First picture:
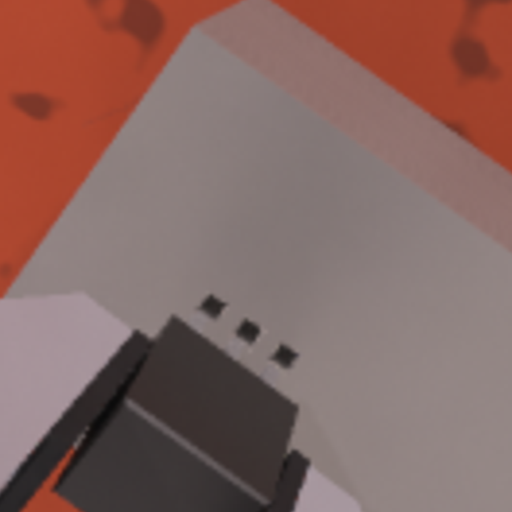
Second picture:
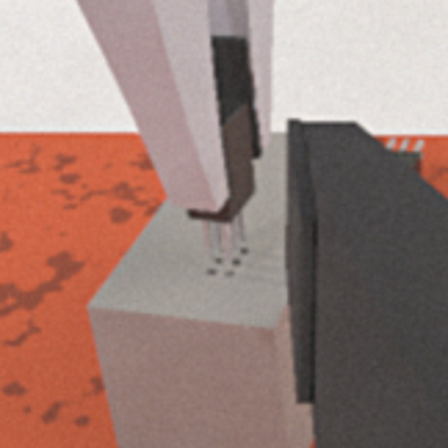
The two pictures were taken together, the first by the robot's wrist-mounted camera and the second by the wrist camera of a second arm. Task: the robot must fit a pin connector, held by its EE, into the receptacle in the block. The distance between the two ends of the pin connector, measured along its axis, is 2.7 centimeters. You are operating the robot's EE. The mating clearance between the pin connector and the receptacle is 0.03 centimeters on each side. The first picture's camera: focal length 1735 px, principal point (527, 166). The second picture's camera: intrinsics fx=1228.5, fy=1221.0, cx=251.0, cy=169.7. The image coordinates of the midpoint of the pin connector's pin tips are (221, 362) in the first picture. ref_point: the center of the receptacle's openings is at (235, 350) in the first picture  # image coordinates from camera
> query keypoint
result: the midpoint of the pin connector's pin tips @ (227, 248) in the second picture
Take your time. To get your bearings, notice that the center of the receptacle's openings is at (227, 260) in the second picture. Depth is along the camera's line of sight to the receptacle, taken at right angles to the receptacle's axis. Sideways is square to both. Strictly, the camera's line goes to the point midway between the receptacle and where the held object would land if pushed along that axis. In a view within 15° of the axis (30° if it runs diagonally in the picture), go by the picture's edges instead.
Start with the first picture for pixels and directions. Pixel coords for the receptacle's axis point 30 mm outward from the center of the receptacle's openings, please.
(159, 483)
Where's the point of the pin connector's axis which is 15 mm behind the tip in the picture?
(190, 431)
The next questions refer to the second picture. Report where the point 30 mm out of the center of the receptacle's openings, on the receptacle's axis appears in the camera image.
(205, 111)
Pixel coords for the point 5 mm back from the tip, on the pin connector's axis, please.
(224, 224)
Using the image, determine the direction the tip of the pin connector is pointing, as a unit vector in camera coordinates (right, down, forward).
[0.08, 0.88, 0.46]
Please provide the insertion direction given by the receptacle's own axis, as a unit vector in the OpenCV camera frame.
[0.11, 0.86, 0.49]
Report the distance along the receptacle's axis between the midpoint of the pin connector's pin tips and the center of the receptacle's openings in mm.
2.9 mm
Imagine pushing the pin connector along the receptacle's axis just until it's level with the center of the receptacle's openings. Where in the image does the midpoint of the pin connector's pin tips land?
(229, 262)
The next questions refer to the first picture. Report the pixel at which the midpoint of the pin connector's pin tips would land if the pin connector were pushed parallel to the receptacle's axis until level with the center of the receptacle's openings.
(227, 351)
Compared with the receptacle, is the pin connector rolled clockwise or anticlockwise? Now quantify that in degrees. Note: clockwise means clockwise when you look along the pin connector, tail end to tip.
clockwise, 3°
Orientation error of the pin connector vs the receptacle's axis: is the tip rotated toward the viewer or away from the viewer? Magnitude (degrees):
toward, 1°
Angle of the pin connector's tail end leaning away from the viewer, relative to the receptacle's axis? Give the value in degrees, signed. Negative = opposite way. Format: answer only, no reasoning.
1
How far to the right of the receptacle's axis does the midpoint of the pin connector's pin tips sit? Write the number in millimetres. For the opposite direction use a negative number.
-0.5
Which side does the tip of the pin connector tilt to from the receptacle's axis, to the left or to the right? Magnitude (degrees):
left, 2°
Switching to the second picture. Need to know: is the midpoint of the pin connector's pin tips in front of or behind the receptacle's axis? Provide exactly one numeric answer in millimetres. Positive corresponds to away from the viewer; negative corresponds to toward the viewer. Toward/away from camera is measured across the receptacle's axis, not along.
-0.6
